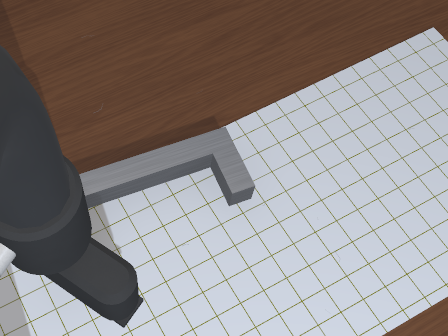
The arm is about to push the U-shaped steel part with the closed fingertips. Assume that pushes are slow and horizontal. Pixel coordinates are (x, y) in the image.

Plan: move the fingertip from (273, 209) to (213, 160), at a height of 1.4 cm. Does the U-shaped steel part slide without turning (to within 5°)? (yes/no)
no
